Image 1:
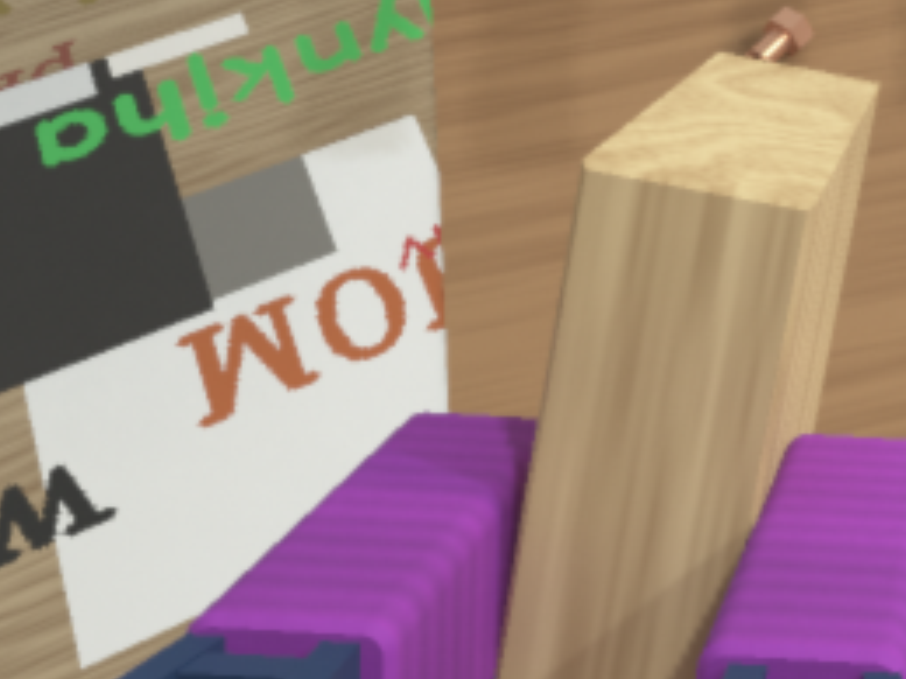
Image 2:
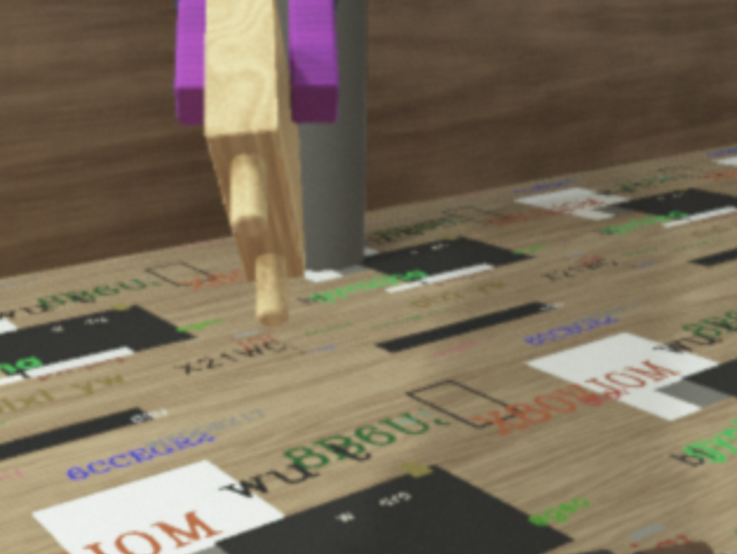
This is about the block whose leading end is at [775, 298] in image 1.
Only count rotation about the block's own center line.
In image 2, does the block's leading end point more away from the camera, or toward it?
Toward
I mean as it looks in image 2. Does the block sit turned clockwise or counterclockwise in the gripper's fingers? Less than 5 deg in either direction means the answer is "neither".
Counterclockwise
